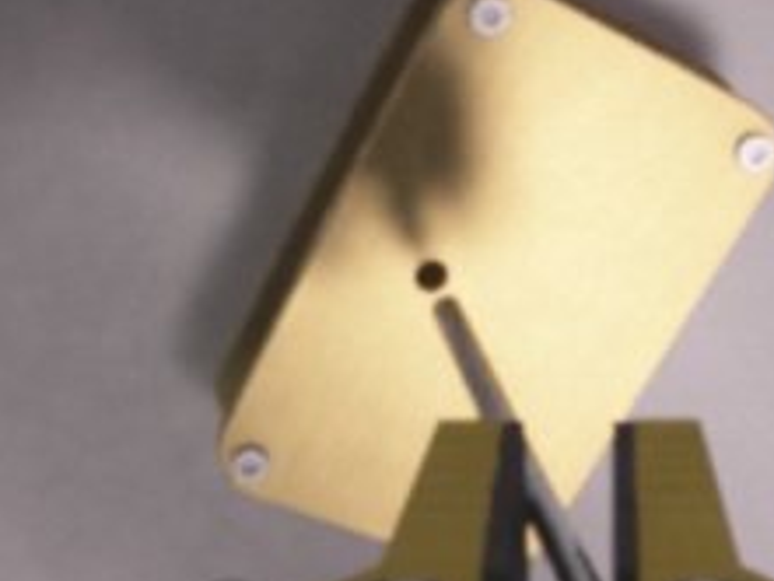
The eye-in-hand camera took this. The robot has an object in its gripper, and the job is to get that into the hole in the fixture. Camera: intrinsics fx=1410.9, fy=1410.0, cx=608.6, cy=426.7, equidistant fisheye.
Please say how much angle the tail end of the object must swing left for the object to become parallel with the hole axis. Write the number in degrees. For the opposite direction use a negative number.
3
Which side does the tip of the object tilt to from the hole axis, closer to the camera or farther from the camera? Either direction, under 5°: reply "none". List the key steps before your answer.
If it were straight, the object would be seen about 27° from end-on
It's seen about 38° from end-on
Its tail end leans 38 - 27 = 11° farther from the camera, so its tip points closer to the camera
Answer: closer
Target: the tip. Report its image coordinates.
[445, 308]
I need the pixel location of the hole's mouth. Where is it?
[431, 276]
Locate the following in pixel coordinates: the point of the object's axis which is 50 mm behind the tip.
[575, 574]
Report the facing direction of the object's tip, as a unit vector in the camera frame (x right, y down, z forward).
[-0.35, -0.62, 0.70]
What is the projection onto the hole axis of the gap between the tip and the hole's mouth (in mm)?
10.5 mm
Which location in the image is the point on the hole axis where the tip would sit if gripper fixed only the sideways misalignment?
[443, 309]
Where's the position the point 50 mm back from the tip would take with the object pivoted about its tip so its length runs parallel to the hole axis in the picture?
[524, 521]
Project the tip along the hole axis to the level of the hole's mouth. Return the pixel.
[434, 275]
